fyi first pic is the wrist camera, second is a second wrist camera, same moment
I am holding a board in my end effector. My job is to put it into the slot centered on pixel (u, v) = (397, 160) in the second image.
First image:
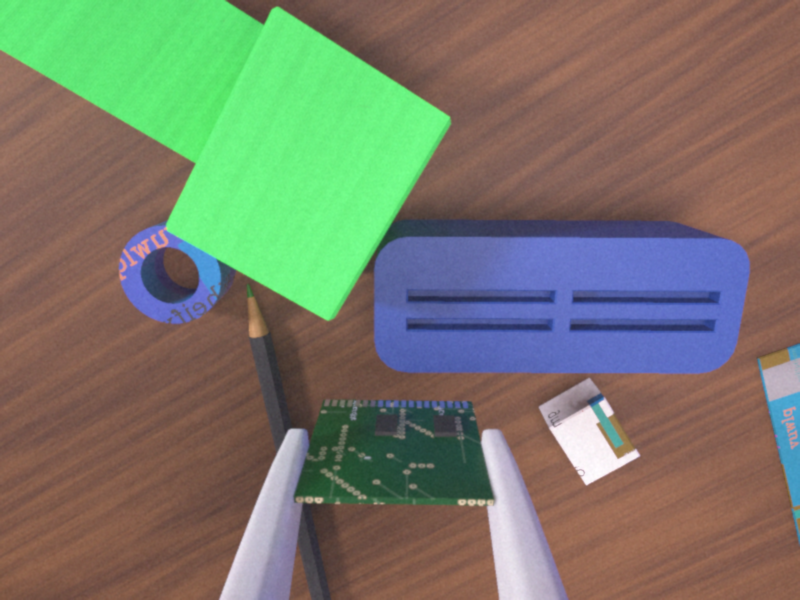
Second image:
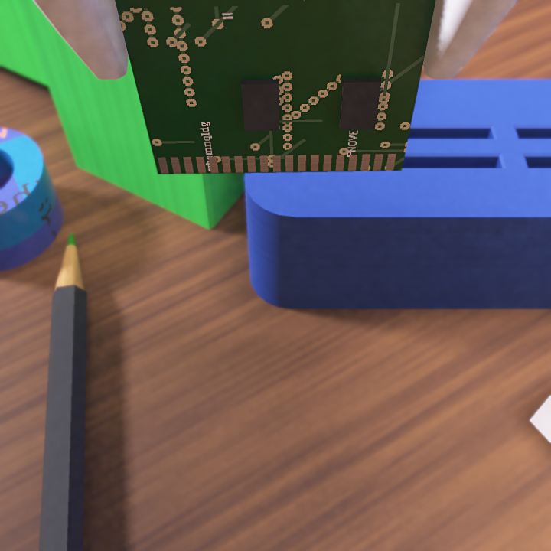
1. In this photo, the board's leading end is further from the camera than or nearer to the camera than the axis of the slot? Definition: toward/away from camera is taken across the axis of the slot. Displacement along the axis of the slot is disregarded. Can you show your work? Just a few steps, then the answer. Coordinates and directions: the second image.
The second image: leading end at [279, 169], slot at [397, 160]
The first image: leading end at [397, 402], slot at [480, 325]
Let g be the gap along the axis, d the offset away from the second image's camera, and s the offset to the right in the second image
s ≈ -20.4 mm
In the second image it looks -4.8 mm out along the axis: 0.73 g + 0.68 d + 0.08 s = -4.8
In the first image it looks 10.5 mm out along the axis: 0.35 g - 0.79 d + 0.51 s = 10.5
Solving: g = 14.4 mm, d = -20.1 mm
So: Nearer
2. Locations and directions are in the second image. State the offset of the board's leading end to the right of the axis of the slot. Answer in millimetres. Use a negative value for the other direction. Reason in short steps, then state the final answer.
Leading end at [279, 169], slot at [397, 160]
Gap along the axis ≈ 14.5 mm
Pushed straight in, it lands at [278, 227]
Its miss has a component of 109.0 px to the left
Scale that way ≈ 5.34 px/mm
Offset = 109.0 / 5.34 = 20.4 mm
So: -20.4
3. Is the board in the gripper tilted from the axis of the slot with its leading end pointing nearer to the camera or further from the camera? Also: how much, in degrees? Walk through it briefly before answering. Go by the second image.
If it were straight, the board would be seen about 45° from end-on
It's seen about 44° from end-on
Its rear end leans 45 - 44 = 1° nearer to the camera, so its leading end points further from the camera
So: Further, 1 deg
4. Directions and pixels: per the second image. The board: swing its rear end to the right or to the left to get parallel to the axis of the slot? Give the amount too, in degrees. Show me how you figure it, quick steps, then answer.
Leading end at [279, 169]
20 mm back along its center line: [277, 65]
If it were straight, that would be at [280, 65]
The difference has a component of 2.9 px to the left
At about 7.3 px/mm, that's 2.9 / 7.3 = 0.4 mm
Its rear end leans asin(0.4 / 20) = 1° that way, so its leading end points to the right
So: Right, 1 deg
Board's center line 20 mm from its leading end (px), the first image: [395, 442]
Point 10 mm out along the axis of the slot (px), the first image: [485, 337]
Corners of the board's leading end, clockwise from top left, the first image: [323, 398], [471, 400], [471, 406], [324, 404]
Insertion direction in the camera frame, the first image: [-0.01, -0.28, 0.96]
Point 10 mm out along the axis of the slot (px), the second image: [405, 120]
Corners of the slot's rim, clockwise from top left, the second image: [292, 154], [499, 154], [503, 166], [292, 166]
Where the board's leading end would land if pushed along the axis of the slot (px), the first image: [397, 380]
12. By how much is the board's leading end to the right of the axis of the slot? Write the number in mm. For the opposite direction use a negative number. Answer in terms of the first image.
-26.0
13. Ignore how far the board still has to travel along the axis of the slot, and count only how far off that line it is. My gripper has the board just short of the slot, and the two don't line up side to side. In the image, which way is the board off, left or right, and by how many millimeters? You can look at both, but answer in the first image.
Left, 26.0 mm
